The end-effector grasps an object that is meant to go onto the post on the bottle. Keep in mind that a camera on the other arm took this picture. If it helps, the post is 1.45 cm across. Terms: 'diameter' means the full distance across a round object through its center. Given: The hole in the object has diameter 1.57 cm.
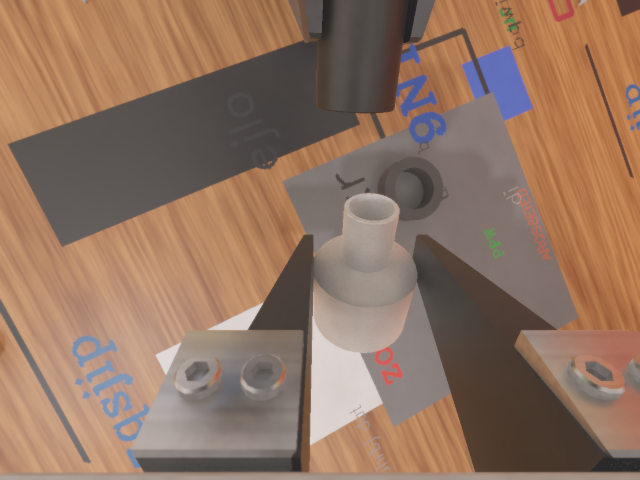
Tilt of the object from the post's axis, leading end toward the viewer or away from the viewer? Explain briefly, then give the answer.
If it were straight, the object would be seen about 73° from end-on
It's seen about 84° from end-on
Its rear end leans 84 - 73 = 11° away from the viewer, so its leading end points toward the viewer
Answer: toward
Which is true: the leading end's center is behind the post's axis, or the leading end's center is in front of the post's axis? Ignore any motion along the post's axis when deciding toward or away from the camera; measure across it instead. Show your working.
Leading end at x=354, y=108, post at x=371, y=207
Gap along the axis ≈ 20.0 mm
Pushed straight on, it lands at x=350, y=177
Its miss has a component of 27.8 px away from the viewer
Scale that way ≈ 1.85 px/mm
Offset = 27.8 / 1.85 = 15.0 mm
Answer: behind
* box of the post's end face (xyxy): [344, 192, 399, 223]
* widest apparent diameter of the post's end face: 56 px
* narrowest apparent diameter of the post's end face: 31 px
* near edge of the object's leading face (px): x=352, y=113
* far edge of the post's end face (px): x=372, y=192
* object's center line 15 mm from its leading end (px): x=359, y=39
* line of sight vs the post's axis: 57°
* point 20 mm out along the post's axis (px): x=381, y=131
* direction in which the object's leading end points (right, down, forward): [-0.03, 0.87, 0.49]
